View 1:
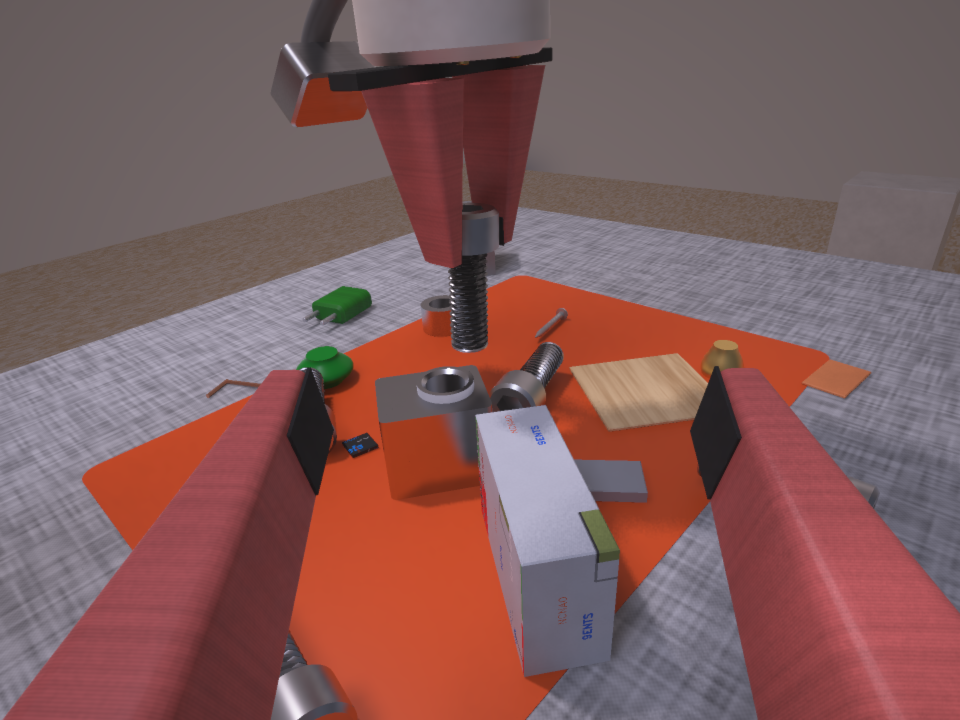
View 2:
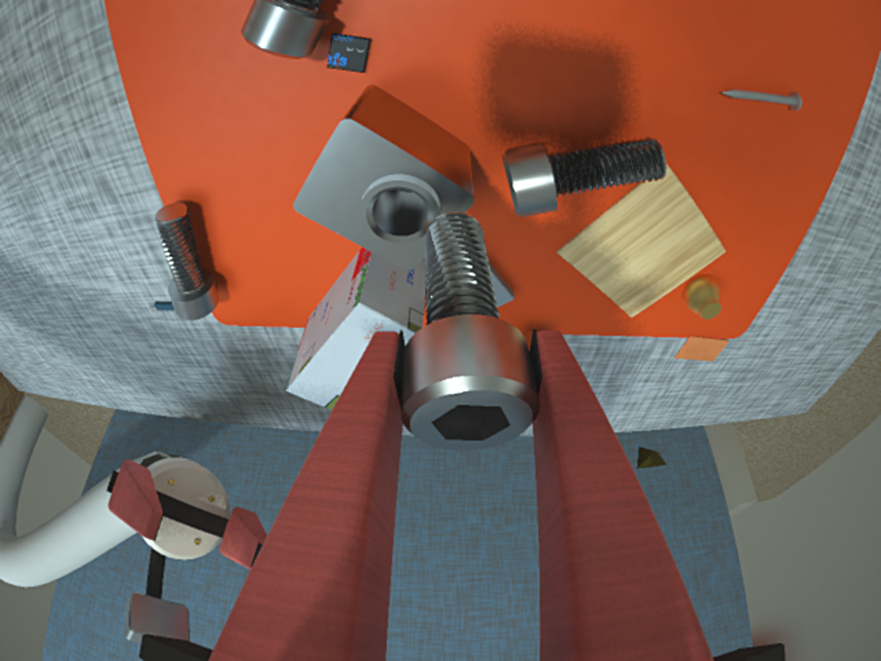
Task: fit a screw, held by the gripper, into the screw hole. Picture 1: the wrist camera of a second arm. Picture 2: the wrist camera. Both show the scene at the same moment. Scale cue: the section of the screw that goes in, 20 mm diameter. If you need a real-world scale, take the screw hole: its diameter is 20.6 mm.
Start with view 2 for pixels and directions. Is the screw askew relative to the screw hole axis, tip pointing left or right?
left
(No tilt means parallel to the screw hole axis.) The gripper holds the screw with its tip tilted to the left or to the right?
The tip is tilted to the left.
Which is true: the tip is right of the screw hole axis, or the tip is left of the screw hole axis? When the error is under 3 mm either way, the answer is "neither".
right
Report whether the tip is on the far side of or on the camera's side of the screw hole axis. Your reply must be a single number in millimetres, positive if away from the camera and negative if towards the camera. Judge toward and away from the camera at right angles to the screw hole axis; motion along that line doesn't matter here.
-2.1
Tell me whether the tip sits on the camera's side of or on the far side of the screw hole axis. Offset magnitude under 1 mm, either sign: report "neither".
camera's side
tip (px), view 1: (469, 345)
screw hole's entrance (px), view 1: (445, 380)
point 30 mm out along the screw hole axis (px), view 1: (440, 327)
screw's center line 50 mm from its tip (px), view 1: (467, 252)
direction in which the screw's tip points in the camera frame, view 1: [0.03, 0.89, 0.45]
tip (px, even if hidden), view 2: (454, 235)
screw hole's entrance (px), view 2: (399, 216)
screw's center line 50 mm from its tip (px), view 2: (465, 349)
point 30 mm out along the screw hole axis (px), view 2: (389, 268)
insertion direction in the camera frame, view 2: [0.02, -0.74, 0.67]
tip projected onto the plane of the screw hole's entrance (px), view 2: (454, 216)
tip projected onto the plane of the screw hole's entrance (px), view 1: (471, 365)
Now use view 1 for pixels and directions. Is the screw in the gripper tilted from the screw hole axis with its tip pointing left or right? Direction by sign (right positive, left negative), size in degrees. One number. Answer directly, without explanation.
-2
